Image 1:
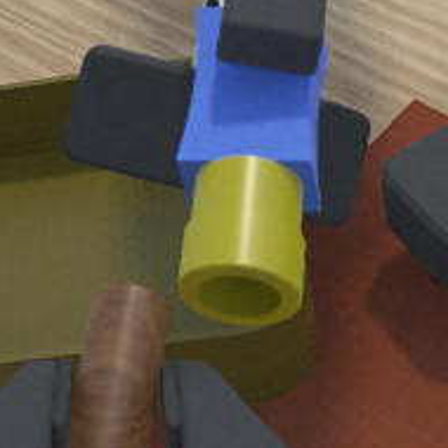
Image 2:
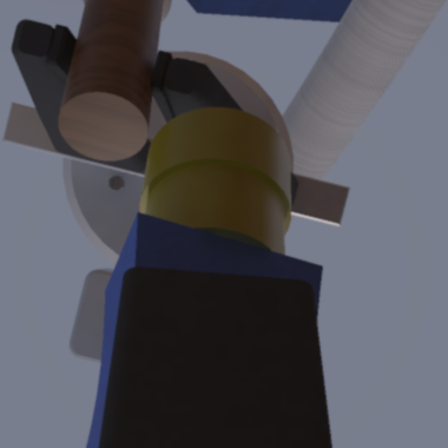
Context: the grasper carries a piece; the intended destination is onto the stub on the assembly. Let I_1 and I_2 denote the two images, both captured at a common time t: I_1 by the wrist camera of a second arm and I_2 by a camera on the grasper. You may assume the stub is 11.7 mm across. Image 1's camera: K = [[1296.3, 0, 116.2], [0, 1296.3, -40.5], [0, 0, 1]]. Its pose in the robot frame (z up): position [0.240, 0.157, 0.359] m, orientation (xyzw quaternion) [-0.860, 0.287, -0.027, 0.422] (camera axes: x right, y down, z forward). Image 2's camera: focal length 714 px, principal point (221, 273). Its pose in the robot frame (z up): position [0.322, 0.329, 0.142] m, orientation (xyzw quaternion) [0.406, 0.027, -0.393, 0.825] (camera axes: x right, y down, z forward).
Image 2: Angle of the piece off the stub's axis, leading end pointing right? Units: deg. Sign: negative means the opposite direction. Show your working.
Leading end at (219, 163)
10 mm back along its center line: (215, 218)
If it were straight, that would be at (217, 220)
The difference has a component of 3.0 px left
At about 8.19 px/mm, that's 3.0 / 8.19 = 0.4 mm
Its back end leans asin(0.4 / 10) = 2° that way, so its leading end points right
Answer: 2

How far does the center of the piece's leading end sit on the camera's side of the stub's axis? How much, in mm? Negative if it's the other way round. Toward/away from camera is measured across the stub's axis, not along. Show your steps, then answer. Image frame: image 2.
Image 2: leading end at (219, 163), stub at (103, 128)
Image 1: leading end at (239, 296), stub at (132, 302)
Let g be the gap along the axis, d the offset away from image 2's camera, and s the offset to the right in image 2
s ≈ 15.4 mm
In image 2 it looks 1.4 mm out along the axis: 0.67 g + 0.74 d - 0.09 s = 1.4
In image 1 it looks 3.9 mm out along the axis: 0.91 g + 0.42 d + 0.03 s = 3.9
Solving: g = 3.5 mm, d = 0.6 mm
Answer: -0.6

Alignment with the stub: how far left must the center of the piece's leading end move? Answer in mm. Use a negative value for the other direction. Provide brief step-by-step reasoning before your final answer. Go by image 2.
Leading end at (219, 163), stub at (103, 128)
Gap along the axis ≈ 3.6 mm
Pushed straight on, it lands at (219, 144)
Its miss has a component of 117.3 px right
Scale that way ≈ 7.61 px/mm
Offset = 117.3 / 7.61 = 15.4 mm
Answer: 15.4
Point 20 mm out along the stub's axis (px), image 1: (154, 186)
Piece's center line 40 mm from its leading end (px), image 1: (258, 81)
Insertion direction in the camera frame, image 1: [-0.18, 0.75, -0.63]
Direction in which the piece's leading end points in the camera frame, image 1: [-0.14, 0.74, -0.66]
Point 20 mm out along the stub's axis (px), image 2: (82, 246)
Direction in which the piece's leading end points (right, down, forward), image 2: [0.05, -0.77, 0.64]
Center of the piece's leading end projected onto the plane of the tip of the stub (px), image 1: (236, 319)

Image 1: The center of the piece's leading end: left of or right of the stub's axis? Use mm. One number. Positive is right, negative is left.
15.4

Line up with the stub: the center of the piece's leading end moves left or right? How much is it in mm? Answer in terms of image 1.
Left, 15.4 mm
